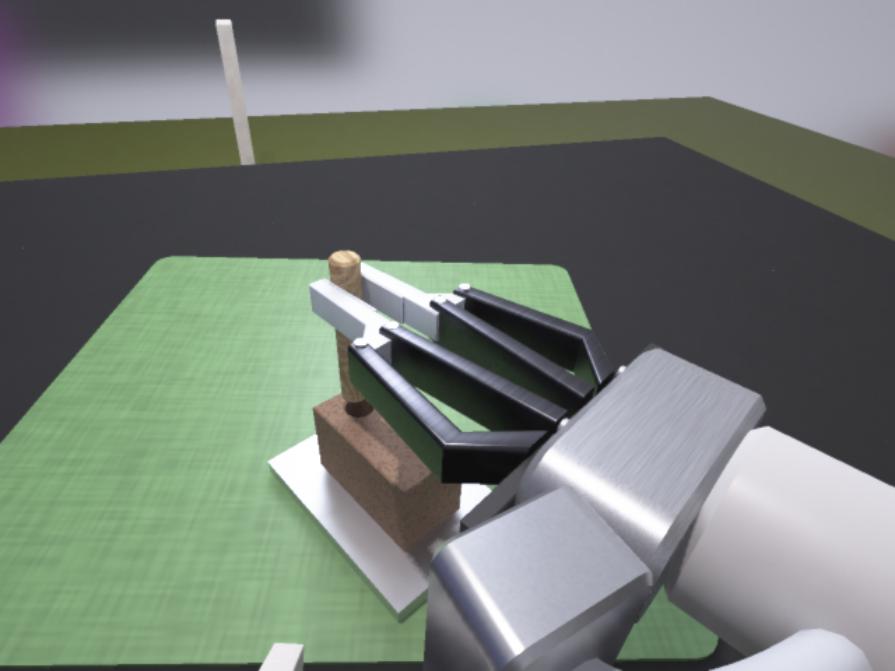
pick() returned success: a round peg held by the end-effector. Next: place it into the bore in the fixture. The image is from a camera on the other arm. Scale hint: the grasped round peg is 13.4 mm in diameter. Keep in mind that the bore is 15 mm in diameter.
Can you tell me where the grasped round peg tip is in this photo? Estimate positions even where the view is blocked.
[355, 395]
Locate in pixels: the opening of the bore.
[359, 406]
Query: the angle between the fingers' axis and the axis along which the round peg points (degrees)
90°
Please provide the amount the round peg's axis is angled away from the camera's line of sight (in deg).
48°
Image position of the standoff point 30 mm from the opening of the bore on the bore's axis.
[356, 360]
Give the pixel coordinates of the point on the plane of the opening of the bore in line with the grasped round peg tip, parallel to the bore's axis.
[356, 407]
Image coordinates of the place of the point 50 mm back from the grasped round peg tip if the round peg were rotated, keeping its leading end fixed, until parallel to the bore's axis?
[348, 312]
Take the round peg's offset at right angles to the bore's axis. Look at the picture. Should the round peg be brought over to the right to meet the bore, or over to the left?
right
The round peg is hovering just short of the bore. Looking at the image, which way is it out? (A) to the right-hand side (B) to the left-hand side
B
